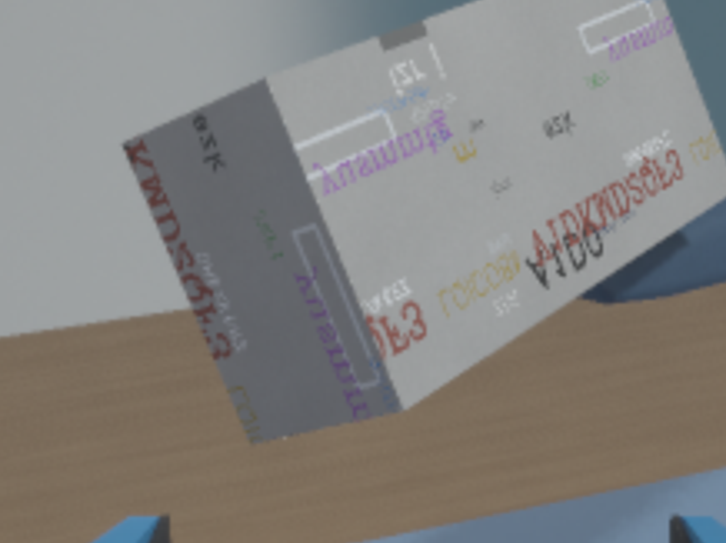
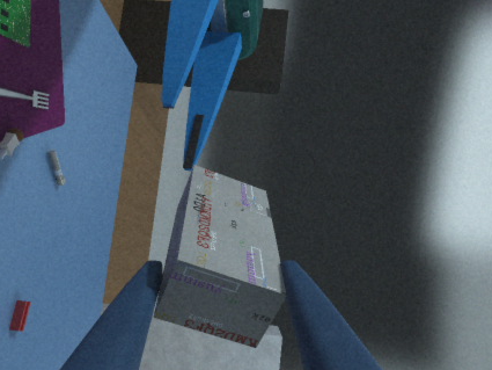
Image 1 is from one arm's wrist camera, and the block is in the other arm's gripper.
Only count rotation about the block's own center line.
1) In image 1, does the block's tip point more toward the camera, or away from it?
toward
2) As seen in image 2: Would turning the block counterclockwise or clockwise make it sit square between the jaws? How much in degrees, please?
counterclockwise, 21°
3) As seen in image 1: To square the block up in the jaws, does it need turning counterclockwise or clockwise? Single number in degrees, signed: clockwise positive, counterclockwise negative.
21
